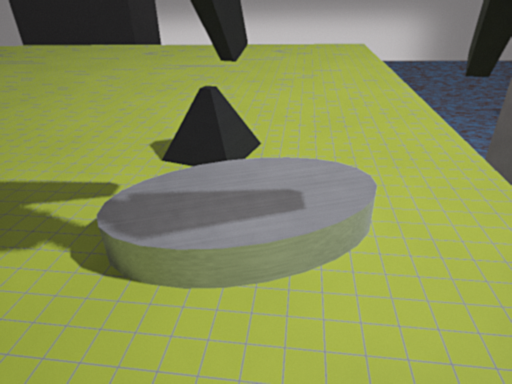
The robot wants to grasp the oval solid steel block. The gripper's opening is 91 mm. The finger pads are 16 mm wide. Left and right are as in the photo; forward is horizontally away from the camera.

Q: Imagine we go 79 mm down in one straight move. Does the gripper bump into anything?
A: Yes.
